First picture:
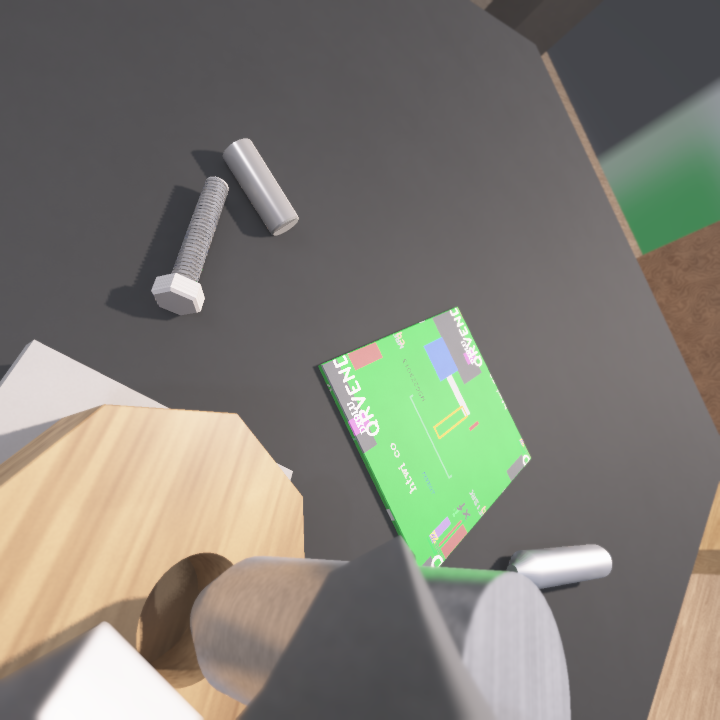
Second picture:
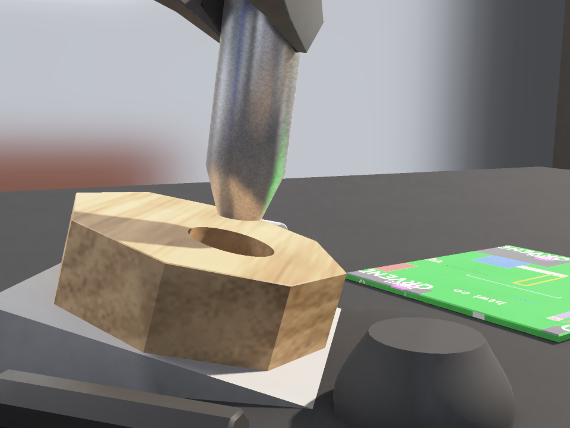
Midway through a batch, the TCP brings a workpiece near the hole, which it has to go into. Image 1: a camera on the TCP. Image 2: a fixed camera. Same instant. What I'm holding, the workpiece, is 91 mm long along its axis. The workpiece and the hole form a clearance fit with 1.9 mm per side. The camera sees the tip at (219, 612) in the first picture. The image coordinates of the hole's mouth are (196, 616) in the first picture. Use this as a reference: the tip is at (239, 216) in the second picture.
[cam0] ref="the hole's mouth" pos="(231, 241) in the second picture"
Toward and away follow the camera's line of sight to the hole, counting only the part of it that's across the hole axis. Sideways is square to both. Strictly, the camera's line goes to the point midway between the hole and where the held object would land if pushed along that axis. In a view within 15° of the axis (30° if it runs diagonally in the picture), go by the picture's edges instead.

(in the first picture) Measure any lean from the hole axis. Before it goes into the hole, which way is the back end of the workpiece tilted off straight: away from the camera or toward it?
The back end is tilted 7° toward the camera.
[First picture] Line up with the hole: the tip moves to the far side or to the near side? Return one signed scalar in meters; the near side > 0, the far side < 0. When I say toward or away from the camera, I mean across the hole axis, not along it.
0.0001
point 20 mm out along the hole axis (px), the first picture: (237, 628)
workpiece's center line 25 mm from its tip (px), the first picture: (268, 625)
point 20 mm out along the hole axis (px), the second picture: (244, 192)
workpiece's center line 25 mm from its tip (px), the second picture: (247, 152)
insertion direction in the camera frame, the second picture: [-0.26, 0.95, 0.19]
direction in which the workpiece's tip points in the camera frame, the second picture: [-0.13, 0.98, 0.17]
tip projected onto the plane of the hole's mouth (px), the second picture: (233, 240)
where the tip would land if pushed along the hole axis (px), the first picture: (200, 607)
